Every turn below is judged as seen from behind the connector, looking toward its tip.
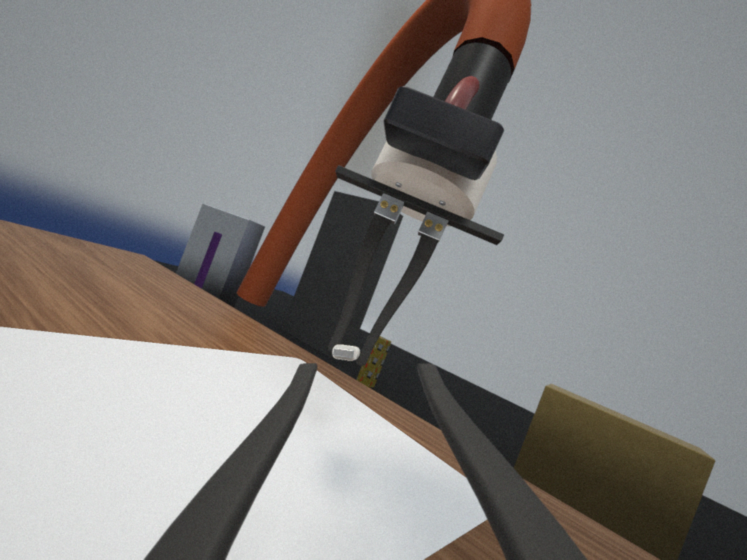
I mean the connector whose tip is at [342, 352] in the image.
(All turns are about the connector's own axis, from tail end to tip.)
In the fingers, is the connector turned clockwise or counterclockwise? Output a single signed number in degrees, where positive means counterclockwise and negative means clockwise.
-18
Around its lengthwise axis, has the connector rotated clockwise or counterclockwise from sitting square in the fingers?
Clockwise
